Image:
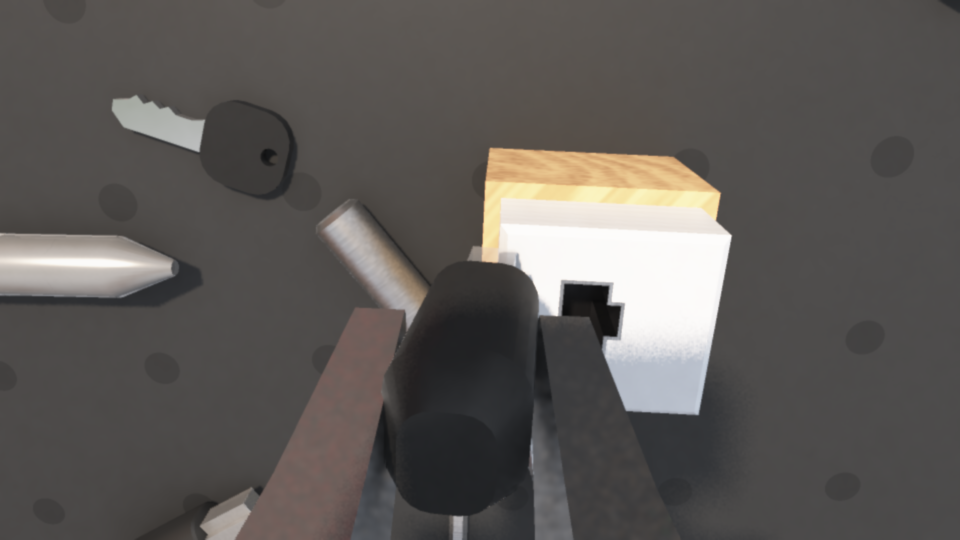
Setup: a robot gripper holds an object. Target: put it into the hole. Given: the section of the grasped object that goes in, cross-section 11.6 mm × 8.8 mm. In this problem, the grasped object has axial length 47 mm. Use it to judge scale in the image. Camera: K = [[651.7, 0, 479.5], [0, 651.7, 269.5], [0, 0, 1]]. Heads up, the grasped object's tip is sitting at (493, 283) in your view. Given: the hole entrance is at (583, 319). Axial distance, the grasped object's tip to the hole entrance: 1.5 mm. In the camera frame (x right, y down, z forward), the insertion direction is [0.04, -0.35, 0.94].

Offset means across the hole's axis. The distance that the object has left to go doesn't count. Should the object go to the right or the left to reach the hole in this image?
The right
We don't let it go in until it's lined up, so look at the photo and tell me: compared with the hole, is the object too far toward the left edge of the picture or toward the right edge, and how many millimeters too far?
Toward the left edge, 13.3 mm
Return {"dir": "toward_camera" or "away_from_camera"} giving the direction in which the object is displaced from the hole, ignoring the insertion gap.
{"dir": "toward_camera"}
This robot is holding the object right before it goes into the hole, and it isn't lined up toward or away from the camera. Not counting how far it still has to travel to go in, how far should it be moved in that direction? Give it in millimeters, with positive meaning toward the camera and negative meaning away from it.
-8.6 mm
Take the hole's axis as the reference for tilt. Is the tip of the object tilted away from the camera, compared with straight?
Yes
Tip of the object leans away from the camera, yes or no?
Yes
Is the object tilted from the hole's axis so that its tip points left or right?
Right
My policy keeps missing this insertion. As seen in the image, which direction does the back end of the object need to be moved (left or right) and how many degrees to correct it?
Right, 4 degrees
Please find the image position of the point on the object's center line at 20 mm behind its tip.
(479, 336)
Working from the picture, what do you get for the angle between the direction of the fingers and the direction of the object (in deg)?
20°
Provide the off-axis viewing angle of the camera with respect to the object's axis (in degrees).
20°
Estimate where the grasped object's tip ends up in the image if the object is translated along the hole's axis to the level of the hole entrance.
(493, 279)
